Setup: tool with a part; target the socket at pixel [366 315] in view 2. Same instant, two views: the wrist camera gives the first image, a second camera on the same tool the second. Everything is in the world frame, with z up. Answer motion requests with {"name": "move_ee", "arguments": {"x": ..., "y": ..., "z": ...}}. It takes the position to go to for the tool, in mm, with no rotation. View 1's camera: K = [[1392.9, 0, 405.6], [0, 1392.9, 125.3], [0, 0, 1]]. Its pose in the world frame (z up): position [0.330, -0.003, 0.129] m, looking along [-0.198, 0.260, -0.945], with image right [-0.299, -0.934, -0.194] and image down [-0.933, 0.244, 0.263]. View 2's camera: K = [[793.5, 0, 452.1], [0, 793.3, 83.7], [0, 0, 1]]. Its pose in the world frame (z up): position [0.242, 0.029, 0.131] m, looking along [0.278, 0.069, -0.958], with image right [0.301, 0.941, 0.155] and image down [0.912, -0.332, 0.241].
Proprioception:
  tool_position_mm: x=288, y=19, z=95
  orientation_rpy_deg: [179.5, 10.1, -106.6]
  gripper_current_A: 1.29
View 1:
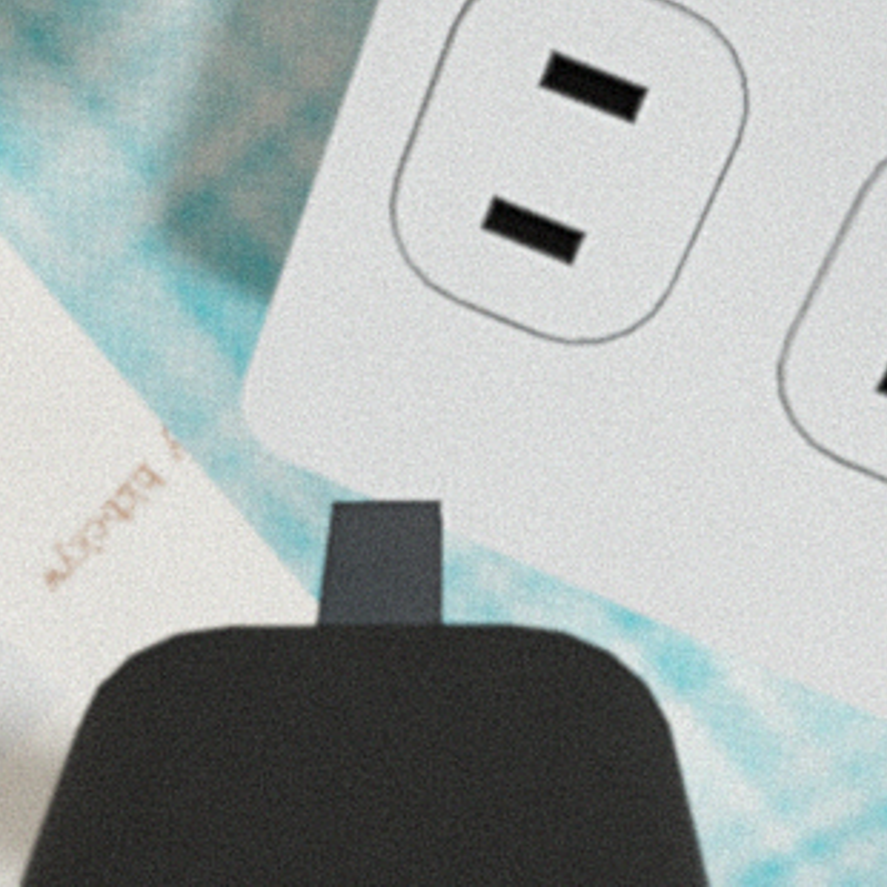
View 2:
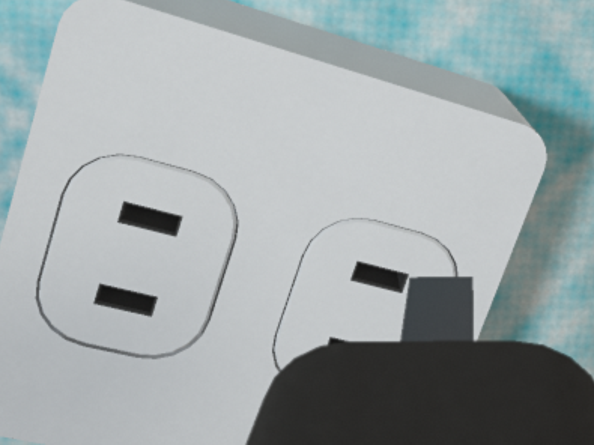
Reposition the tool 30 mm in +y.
{"name": "move_ee", "arguments": {"x": 288, "y": 49, "z": 95}}

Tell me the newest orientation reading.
[179.5, 10.1, -106.6]
